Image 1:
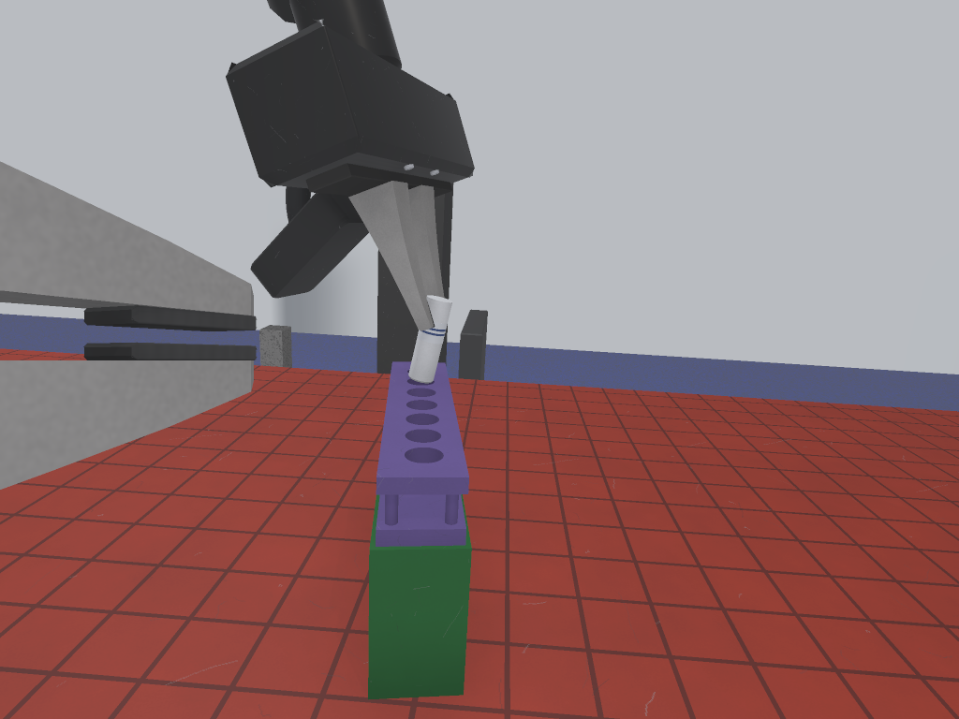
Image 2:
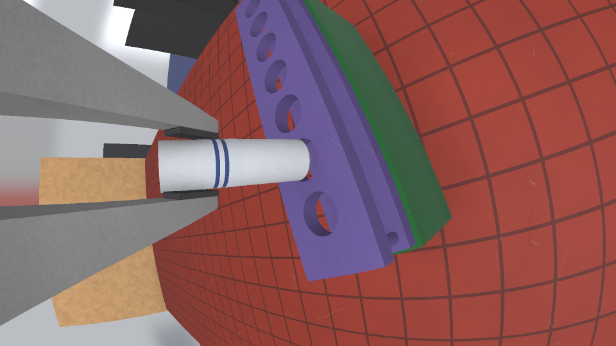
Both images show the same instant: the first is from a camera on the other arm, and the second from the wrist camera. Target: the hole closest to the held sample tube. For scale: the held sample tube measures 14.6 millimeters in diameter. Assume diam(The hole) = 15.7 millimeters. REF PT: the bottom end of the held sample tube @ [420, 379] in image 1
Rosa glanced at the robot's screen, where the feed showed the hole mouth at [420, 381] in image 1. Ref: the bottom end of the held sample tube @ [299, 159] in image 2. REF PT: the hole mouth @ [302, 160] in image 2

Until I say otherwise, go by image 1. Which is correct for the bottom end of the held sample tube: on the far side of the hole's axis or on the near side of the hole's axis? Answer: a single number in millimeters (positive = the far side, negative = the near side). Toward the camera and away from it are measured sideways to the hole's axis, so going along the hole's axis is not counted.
+0.1
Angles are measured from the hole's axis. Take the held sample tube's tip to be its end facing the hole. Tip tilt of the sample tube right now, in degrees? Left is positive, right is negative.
+11°
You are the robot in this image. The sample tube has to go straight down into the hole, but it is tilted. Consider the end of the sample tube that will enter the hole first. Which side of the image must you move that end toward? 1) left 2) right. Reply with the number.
2
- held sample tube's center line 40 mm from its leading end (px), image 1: [436, 311]
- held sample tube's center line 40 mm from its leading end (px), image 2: [183, 165]
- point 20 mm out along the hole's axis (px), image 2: [256, 157]
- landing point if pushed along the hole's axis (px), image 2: [302, 159]
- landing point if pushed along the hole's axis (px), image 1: [420, 381]
